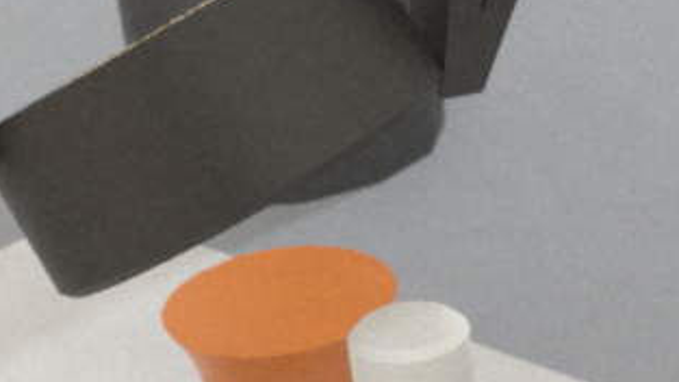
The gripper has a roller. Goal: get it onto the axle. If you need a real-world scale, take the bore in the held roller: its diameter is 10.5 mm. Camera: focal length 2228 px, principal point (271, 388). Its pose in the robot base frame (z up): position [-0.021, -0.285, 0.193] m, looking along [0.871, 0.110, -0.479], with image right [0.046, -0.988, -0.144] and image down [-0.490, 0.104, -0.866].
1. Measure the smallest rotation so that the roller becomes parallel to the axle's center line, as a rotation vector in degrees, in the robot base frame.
[23, -15, 0]
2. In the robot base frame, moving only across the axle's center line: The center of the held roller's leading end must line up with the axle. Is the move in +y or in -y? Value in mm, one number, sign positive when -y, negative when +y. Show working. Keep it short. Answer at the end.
Move right ≈ 10.3 mm, along [0.09, -1.00, 0.00]
Move away from the camera ≈ -8.3 mm, along [1.00, 0.09, 0.00]
y: 10.3 × -1.0 + -8.3 × 0.09 = -11.0 mm
Answer: +11.0
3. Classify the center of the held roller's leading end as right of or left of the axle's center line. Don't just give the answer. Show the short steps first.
Bottom at (253, 191), axle at (407, 325)
Gap along the axis ≈ 9.4 mm
Pushed straight on, it lands at (270, 297)
Its miss has a component of 130.5 px left
Scale that way ≈ 12.62 px/mm
Offset = 130.5 / 12.62 = 10.3 mm
Answer: left
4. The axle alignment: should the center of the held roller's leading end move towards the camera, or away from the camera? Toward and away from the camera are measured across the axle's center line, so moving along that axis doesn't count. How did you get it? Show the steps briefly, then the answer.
Bottom at (253, 191), axle at (407, 325)
Gap along the axis ≈ 9.4 mm
Pushed straight on, it lands at (270, 297)
Its miss has a component of 47.7 px away from the camera
Scale that way ≈ 5.72 px/mm
Offset = 47.7 / 5.72 = 8.3 mm
Answer: towards
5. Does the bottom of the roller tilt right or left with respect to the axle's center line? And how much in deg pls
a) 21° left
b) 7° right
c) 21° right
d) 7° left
c
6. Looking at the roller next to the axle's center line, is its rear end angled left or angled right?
left
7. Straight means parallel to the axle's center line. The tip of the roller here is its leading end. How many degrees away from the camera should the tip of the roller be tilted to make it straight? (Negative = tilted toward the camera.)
17°
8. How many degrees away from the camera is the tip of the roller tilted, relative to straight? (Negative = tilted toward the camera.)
-17°
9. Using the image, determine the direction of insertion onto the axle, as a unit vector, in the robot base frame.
[0.00, 0.00, -1.00]
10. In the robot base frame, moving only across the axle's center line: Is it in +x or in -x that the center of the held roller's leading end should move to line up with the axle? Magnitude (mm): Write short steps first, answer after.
Move right ≈ 10.3 mm, along [0.09, -1.00, 0.00]
Move away from the camera ≈ -8.3 mm, along [1.00, 0.09, 0.00]
x: 10.3 × 0.09 + -8.3 × 1.0 = -7.4 mm
Answer: -x, 7.4 mm
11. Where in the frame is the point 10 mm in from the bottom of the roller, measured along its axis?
(190, 80)
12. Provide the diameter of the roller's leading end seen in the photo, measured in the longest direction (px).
440 px
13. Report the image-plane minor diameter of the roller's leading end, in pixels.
40 px
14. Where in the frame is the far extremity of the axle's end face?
(402, 302)
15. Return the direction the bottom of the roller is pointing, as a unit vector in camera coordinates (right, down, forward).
[0.49, 0.85, 0.17]
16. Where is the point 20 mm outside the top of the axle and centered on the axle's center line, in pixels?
(375, 84)
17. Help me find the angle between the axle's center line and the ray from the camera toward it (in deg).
62°
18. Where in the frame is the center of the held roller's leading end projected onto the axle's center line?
(392, 215)
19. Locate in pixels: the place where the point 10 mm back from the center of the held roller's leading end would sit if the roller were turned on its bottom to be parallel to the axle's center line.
(234, 73)
